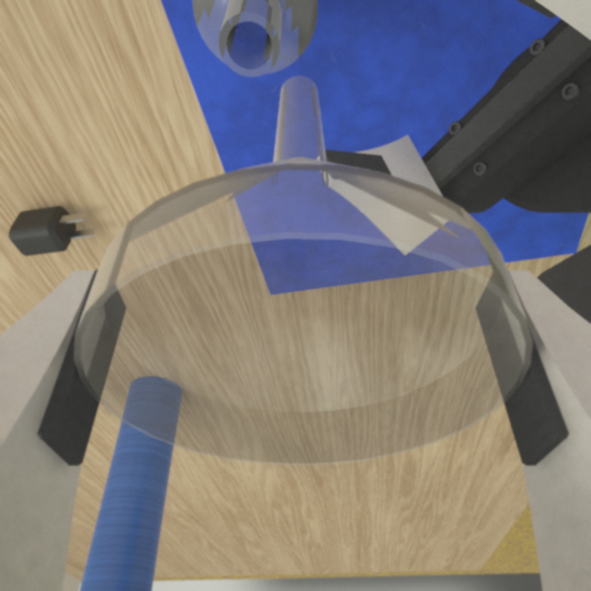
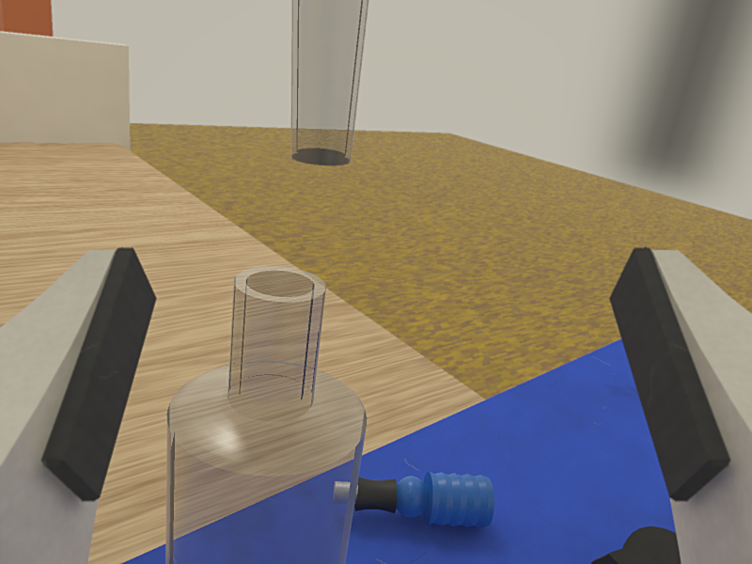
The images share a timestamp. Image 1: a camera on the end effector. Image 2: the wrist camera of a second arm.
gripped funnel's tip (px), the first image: (299,94)
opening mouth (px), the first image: (249,46)
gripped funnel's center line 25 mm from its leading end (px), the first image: (299,156)
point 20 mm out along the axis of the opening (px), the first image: (243,78)
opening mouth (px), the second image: (280,283)
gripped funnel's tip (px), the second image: (320,158)
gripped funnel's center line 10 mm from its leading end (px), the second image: (325,89)
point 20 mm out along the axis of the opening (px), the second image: (289,175)
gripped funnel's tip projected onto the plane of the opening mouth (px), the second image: (305,315)
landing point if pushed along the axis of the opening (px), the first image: (299,50)
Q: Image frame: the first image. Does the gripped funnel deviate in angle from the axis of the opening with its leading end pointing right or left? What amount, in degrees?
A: left, 1°
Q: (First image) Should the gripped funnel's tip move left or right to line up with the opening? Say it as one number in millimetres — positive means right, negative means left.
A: -13.7
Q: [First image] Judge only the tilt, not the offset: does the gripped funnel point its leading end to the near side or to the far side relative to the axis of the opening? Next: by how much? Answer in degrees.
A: near side, 3°
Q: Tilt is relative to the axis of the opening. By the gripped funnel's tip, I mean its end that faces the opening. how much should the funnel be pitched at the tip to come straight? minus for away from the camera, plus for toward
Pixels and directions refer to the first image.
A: -3°
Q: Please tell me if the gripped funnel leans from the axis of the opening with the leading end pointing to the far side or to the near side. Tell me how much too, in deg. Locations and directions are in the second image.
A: far side, 1°
